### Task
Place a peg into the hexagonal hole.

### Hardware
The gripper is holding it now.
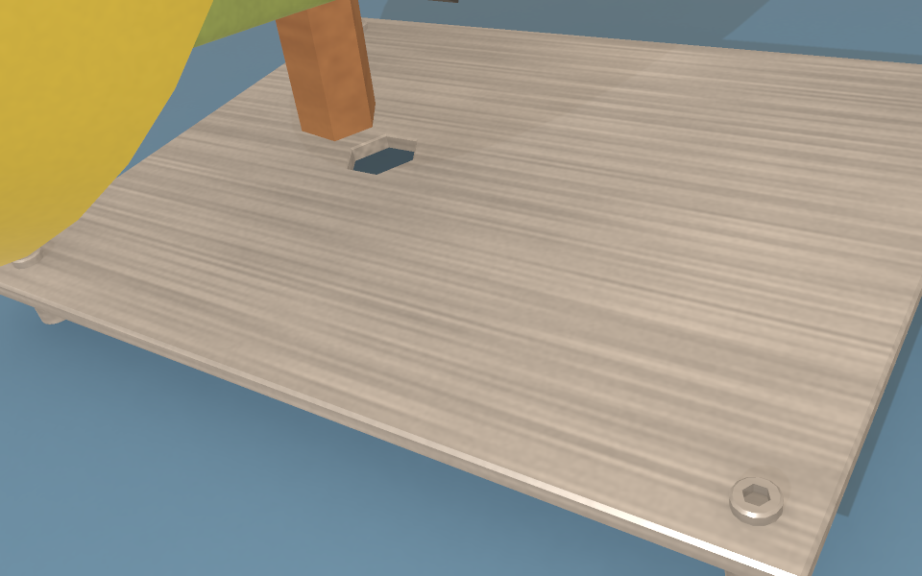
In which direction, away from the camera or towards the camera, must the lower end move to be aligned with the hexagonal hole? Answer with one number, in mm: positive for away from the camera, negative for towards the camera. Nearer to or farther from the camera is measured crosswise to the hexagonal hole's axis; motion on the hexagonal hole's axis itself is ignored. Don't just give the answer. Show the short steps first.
Lower end at (339, 117), hexagonal hole at (381, 153)
Gap along the axis ≈ 9.3 mm
Pushed straight in, it lands at (355, 175)
Its miss has a component of 15.0 px towards the camera
Scale that way ≈ 3.38 px/mm
Offset = 15.0 / 3.38 = 4.4 mm
Answer: 4.4
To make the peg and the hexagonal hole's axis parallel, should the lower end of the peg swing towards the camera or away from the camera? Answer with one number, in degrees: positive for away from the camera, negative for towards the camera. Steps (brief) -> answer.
If it were straight, the peg would be seen about 65° from end-on
It's seen about 56° from end-on
Its upper end leans 65 - 56 = 9° towards the camera, so its lower end points away from the camera
Answer: -9
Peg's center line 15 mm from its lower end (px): (318, 15)
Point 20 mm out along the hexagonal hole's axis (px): (347, 21)
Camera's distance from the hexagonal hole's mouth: 13.7 cm
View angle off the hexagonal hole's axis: 62°
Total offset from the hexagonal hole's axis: 6.2 mm
